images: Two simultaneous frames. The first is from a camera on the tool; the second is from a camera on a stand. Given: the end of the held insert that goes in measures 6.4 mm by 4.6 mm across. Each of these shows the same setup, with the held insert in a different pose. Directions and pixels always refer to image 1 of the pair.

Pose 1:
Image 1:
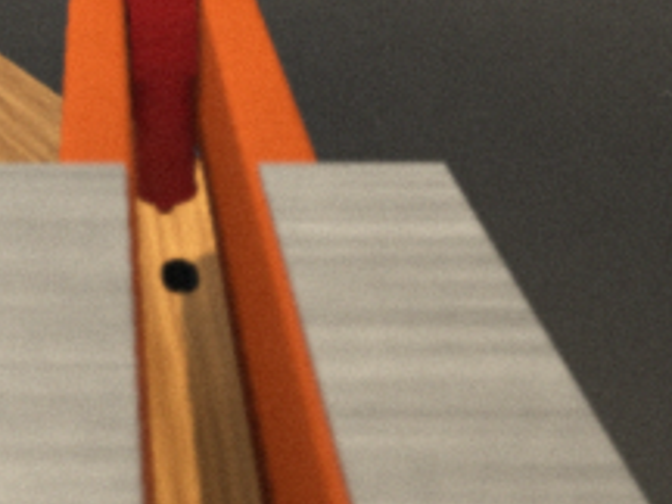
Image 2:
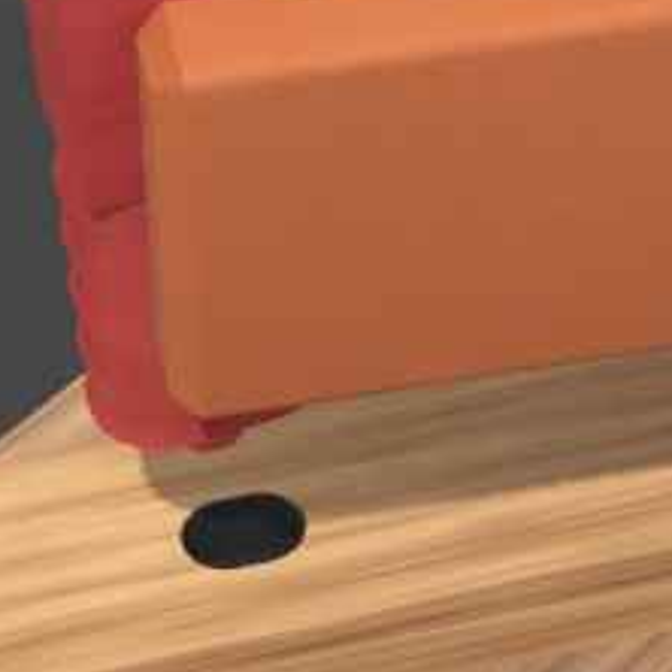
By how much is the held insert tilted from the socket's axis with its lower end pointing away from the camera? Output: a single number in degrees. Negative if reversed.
-1
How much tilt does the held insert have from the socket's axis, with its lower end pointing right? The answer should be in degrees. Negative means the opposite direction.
2
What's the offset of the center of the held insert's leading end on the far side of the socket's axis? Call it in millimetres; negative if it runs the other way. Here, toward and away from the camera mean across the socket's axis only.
1
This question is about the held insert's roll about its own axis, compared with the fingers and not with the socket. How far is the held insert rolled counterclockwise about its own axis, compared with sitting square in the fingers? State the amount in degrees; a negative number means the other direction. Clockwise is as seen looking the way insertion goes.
7
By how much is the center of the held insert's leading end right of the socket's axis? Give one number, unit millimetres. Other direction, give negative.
-2
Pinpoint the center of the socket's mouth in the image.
(179, 275)

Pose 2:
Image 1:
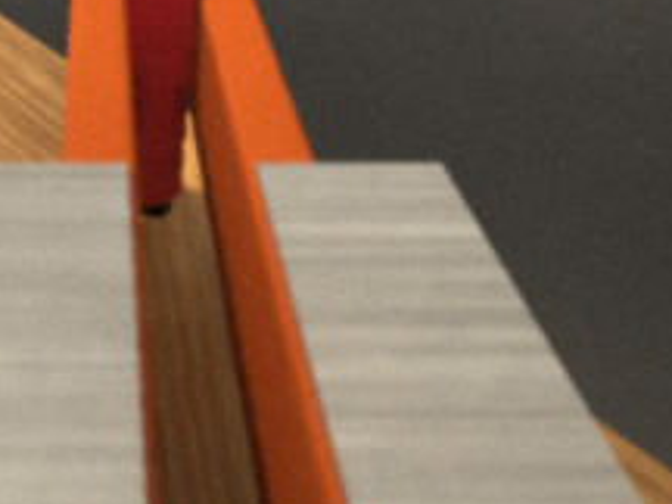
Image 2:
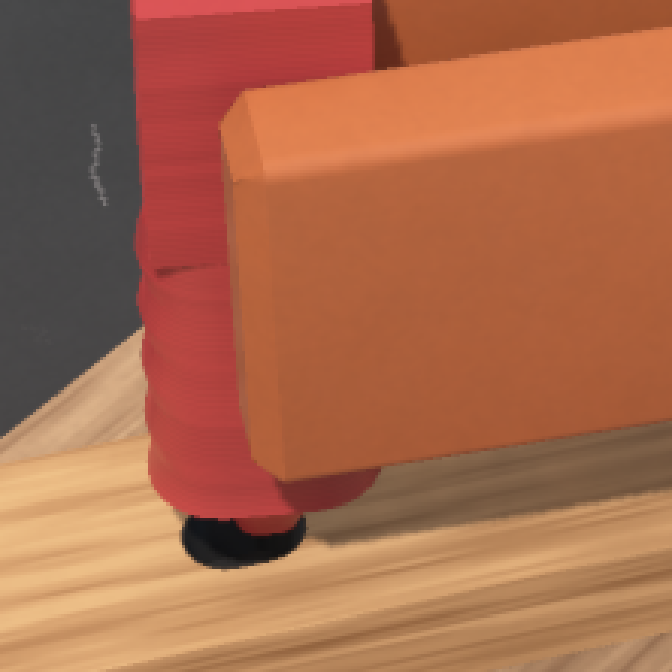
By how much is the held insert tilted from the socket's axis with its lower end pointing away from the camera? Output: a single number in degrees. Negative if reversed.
2
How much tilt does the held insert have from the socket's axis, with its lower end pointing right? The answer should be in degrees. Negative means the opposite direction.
-2
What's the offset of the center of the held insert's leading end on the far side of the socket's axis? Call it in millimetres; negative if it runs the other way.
-1
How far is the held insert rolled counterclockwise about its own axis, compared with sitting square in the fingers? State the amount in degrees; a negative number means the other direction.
-5
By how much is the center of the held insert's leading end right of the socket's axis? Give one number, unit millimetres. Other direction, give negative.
0
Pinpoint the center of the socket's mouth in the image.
(152, 201)
